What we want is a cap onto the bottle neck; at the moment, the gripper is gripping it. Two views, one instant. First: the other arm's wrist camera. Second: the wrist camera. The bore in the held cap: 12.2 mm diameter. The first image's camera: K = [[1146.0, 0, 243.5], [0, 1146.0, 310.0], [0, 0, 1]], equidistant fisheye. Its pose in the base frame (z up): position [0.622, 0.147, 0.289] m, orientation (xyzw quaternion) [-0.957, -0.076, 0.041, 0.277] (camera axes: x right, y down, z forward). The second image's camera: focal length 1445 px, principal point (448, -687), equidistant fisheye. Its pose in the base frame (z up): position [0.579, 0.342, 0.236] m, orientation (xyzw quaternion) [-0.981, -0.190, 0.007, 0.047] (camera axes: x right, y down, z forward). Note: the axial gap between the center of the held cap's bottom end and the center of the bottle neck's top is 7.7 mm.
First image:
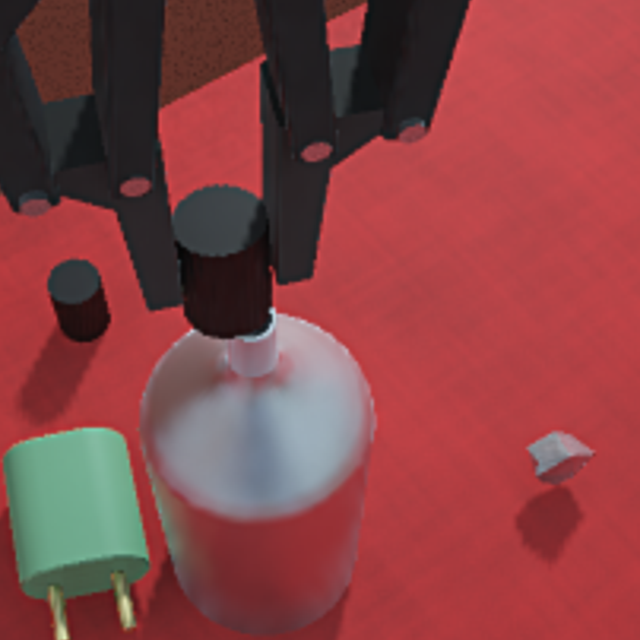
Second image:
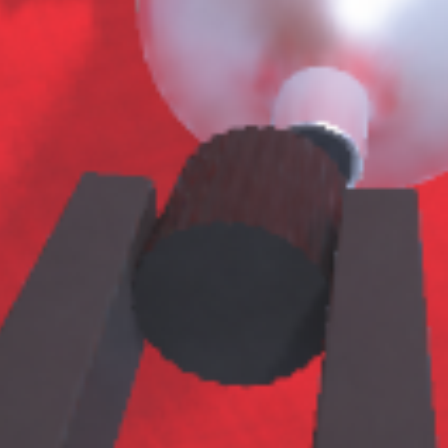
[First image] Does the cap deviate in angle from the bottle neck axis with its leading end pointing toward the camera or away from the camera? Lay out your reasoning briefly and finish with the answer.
If it were straight, the cap would be seen about 33° from end-on
It's seen about 39° from end-on
Its rear end leans 39 - 33 = 6° away from the camera, so its leading end points toward the camera
Final answer: Toward

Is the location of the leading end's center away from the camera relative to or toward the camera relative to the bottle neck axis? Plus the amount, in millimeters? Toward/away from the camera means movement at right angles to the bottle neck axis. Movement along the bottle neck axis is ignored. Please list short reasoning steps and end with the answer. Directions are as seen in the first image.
The first image: leading end at (227, 303), bottle neck at (250, 318)
The second image: leading end at (263, 200), bottle neck at (312, 164)
Let g be the gap along the axis, d the offset away from the first image's camera, and s the offset to the right in the first image
s ≈ -4.2 mm
In the first image it looks 3.2 mm out along the axis: 0.53 g + 0.85 d + 0.01 s = 3.2
In the second image it looks 4.8 mm out along the axis: 0.49 g - 0.87 d - 0.02 s = 4.8
Solving: g = 7.8 mm, d = -1.0 mm
Final answer: 1.0 mm toward

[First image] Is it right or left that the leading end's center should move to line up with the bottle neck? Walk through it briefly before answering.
Leading end at (227, 303), bottle neck at (250, 318)
Gap along the axis ≈ 7.7 mm
Pushed straight on, it lands at (229, 324)
Its miss has a component of 21.2 px left
Scale that way ≈ 5.02 px/mm
Offset = 21.2 / 5.02 = 4.2 mm
Final answer: Right
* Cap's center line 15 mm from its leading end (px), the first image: (222, 252)
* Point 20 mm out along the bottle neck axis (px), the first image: (247, 261)
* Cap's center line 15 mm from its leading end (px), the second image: (244, 263)
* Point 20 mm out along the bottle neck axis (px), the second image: (294, 260)
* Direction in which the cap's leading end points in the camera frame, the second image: [-0.01, 0.19, 0.98]
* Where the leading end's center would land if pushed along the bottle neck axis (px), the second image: (271, 166)
